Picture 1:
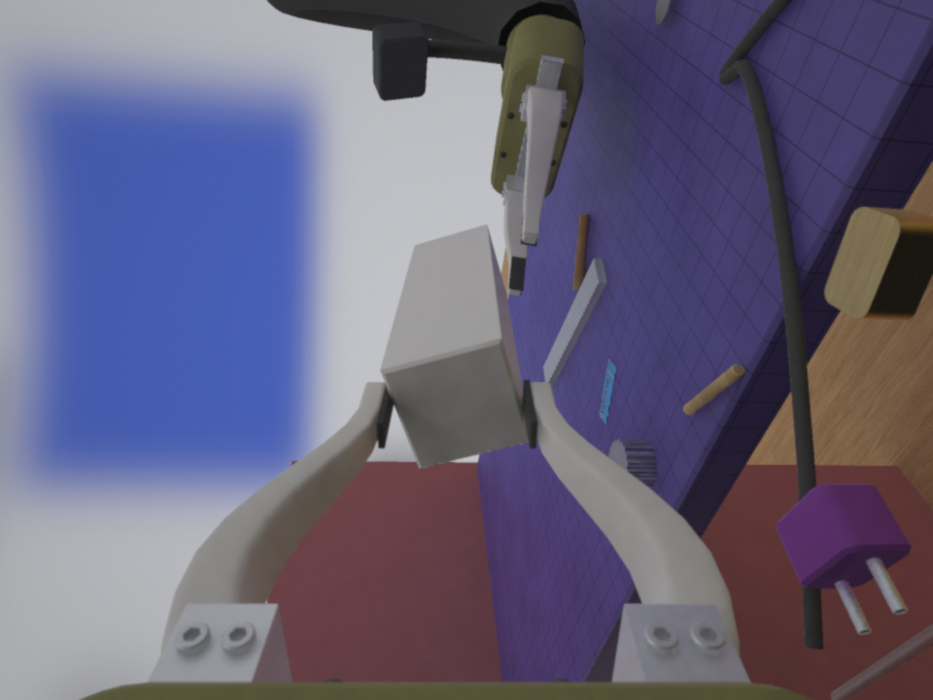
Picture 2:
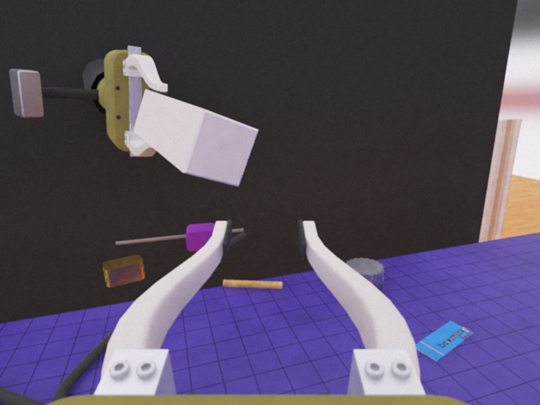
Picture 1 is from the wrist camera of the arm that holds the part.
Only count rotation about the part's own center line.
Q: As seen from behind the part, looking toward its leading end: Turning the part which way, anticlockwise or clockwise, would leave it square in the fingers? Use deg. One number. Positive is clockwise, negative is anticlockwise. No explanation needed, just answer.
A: 16
